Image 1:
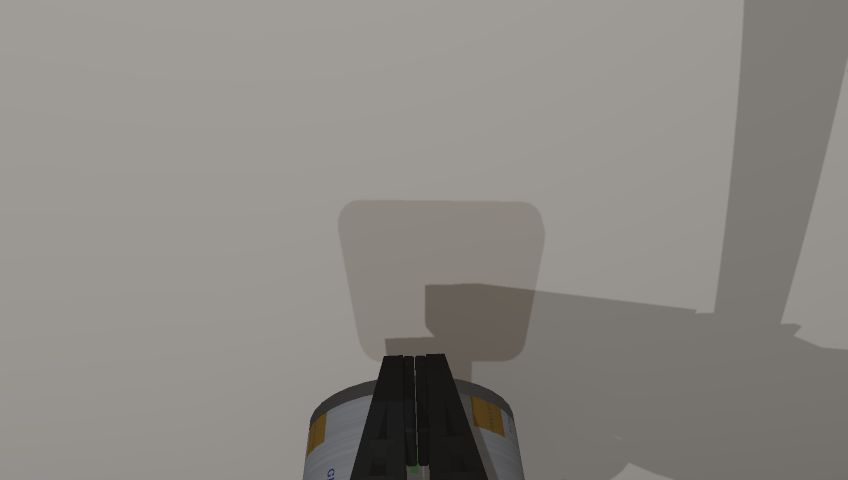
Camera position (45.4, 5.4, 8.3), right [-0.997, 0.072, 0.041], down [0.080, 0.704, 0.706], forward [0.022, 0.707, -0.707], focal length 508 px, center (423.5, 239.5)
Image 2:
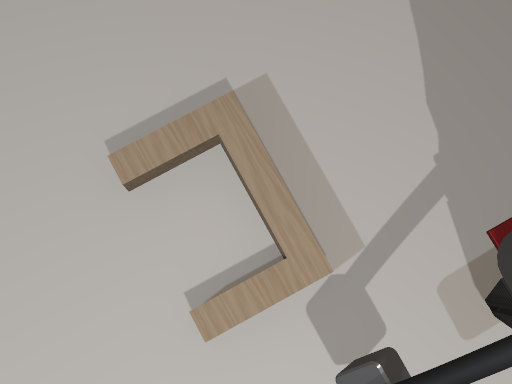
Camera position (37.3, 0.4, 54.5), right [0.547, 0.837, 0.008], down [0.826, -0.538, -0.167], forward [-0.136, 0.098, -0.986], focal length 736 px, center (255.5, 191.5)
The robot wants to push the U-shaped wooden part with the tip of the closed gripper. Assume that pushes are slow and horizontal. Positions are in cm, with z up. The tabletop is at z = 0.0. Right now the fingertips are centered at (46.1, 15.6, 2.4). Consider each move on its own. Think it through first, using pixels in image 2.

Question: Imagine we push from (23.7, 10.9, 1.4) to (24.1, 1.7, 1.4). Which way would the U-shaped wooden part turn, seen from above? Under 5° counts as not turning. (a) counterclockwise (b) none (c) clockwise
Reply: Center of mass: (235, 207)
Path: (268, 83) to (168, 154)
Looking along the push, its line passes 6.2 cm right of the center of mass.
Pushing on the right turns it counterclockwise.
Answer: a

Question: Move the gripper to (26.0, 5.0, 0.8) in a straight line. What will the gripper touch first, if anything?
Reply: Path of the gripper's tip: (499, 302) to (218, 153)
Height above the table: 2.4 cm to 0.8 cm
After 15.4 cm, a finger hits the U-shaped wooden part at (288, 190).
Answer: The U-shaped wooden part

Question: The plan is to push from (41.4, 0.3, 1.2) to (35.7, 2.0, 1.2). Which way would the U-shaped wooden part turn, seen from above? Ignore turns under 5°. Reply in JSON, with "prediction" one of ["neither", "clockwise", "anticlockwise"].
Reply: Center of mass: (235, 207)
Path: (280, 366) to (257, 283)
The line of the push goes through the center of mass.
That leaves almost no lever to turn it.
Answer: {"prediction": "neither"}

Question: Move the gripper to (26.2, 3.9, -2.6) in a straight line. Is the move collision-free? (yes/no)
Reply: Path of the gripper's tip: (499, 302) to (210, 172)
Height above the table: 2.4 cm to -2.6 cm
After 11.4 cm, a finger hits the table at (341, 240).
Answer: no

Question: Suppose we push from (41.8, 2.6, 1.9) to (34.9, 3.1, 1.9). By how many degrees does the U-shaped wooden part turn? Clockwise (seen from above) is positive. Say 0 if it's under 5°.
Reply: Center of mass: (235, 207)
Path: (311, 352) to (264, 266)
Looking along the push, its line passes 0.2 cm left of the center of mass.
That leaves almost no lever to turn it.
Answer: 0

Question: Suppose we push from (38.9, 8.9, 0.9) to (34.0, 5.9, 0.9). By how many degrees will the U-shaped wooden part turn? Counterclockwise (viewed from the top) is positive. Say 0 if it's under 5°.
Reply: Center of mass: (235, 207)
Path: (360, 270) to (288, 235)
Looking along the push, its line passes 0.1 cm left of the center of mass.
The fingertip meets that side 54° from head-on, so it slides along it, and the force ends up left of the center of mass.
That turns it clockwise.
Answer: -11
